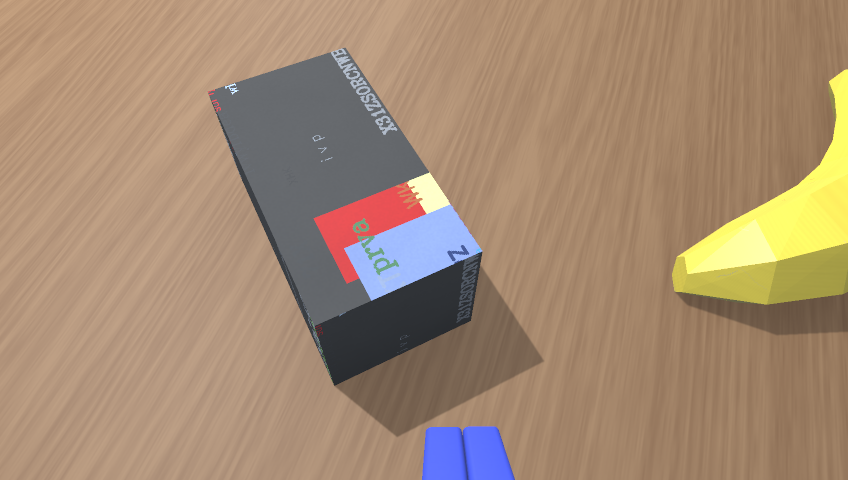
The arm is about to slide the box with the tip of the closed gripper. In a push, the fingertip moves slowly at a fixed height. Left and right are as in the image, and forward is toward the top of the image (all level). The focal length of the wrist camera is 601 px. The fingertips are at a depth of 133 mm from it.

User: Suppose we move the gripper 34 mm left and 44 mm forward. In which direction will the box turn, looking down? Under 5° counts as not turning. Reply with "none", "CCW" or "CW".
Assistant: CW

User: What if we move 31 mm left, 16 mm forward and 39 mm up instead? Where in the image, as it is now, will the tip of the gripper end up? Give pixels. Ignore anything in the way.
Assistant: (302, 318)

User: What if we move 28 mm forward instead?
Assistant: (457, 345)
